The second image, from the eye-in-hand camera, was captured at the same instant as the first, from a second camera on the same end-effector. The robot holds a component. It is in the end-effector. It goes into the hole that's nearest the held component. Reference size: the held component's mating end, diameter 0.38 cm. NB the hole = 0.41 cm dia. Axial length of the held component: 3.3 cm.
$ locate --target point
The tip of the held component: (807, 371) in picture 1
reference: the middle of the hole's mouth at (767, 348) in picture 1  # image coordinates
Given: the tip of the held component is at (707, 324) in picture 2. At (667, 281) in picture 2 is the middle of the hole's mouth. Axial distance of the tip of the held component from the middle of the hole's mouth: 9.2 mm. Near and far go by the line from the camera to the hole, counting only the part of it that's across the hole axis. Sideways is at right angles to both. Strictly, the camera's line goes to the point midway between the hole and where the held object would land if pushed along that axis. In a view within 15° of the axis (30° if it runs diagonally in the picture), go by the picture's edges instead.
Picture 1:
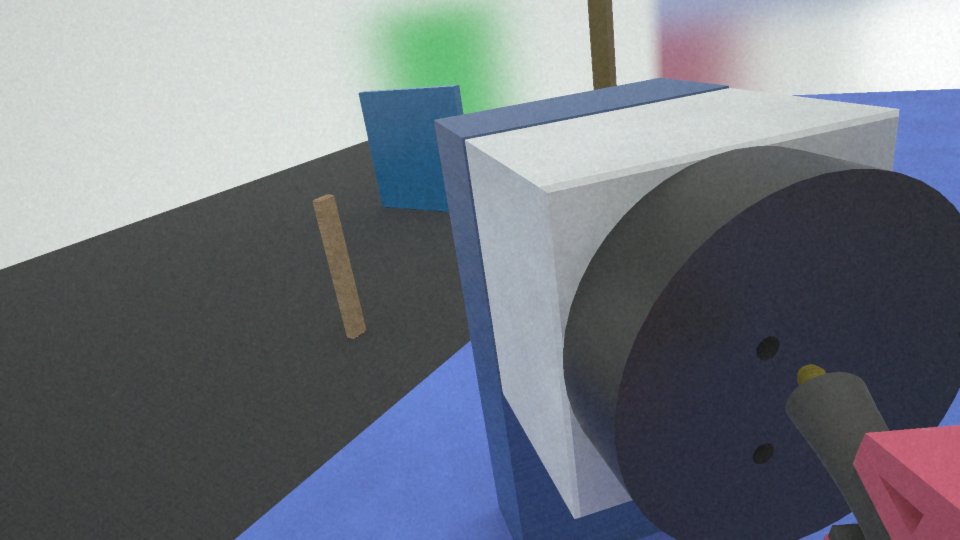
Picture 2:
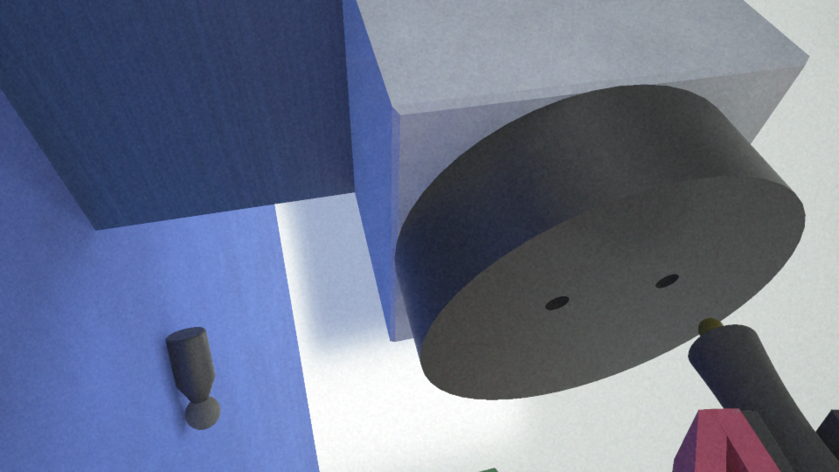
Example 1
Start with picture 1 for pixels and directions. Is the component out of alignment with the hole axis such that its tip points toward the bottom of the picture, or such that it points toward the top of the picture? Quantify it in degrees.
Up, 20°
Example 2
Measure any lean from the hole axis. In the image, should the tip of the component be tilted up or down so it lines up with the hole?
down
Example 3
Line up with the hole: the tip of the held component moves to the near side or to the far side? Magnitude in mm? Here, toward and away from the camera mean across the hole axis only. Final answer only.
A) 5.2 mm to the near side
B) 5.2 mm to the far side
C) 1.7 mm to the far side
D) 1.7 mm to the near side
C
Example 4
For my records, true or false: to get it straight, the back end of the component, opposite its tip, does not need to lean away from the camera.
False
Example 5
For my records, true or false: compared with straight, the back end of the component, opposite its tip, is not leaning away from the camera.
True
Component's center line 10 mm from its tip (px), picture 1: (843, 429)
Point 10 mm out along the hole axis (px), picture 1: (817, 381)
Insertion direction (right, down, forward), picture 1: [-0.26, -0.34, 0.90]
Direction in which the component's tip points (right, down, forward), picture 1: [-0.02, -0.58, 0.81]
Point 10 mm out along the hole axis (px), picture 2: (699, 332)
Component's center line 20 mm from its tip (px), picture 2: (777, 436)
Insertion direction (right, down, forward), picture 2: [-0.24, -0.76, 0.60]
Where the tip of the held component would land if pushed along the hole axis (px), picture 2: (676, 276)
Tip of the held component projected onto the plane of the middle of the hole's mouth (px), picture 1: (763, 341)
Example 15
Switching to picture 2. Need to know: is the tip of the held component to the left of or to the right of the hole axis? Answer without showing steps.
Right
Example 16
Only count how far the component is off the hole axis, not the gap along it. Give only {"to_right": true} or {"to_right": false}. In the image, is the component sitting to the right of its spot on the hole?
{"to_right": true}
